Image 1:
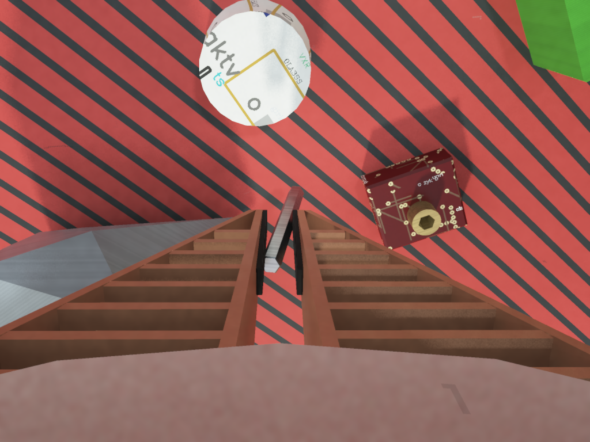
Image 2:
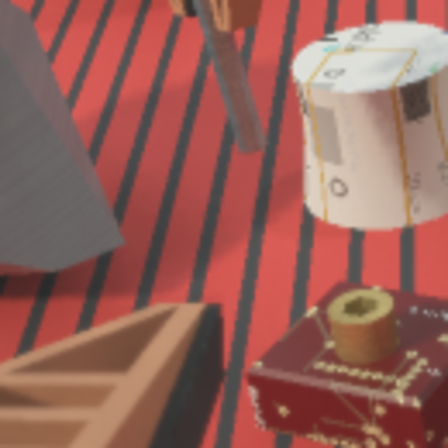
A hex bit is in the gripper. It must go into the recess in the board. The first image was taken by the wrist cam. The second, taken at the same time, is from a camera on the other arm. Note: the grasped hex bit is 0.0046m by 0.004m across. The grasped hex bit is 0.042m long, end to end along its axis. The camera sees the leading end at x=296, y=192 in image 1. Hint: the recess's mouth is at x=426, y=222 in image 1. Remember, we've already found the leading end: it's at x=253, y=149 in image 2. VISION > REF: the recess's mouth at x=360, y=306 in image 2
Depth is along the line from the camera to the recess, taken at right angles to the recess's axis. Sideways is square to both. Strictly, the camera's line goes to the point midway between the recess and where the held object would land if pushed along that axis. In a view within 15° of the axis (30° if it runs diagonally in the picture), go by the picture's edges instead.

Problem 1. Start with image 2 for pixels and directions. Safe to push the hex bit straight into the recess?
Not yet. Tilt the hex bit's back end 5° right and 9° towards the camera, pivoting on its leading end. Roll it 21° counterclockwise, as seen from its back end. Shift the hex bit 11.0 mm right and 42.5 mm towards the camera. Then slide it straight in.
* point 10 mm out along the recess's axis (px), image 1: x=436, y=237
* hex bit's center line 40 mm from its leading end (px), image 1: x=271, y=261
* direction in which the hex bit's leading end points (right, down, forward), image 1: [0.14, -0.43, 0.89]
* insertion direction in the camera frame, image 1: [-0.05, -0.44, 0.90]
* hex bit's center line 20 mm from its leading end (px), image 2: x=216, y=28
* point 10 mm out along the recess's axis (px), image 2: x=349, y=244
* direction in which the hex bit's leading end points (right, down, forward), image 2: [0.23, 0.89, 0.40]
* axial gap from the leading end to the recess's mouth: 6.5 mm
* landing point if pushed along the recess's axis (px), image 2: x=261, y=186
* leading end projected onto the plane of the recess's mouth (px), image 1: x=295, y=184
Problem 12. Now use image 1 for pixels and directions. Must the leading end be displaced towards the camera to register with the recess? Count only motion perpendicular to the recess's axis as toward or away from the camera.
no
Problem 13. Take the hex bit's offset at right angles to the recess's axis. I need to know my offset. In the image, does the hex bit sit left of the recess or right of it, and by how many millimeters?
Left of it, 32.4 mm
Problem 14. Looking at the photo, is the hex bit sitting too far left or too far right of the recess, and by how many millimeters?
Too far left, 32.4 mm
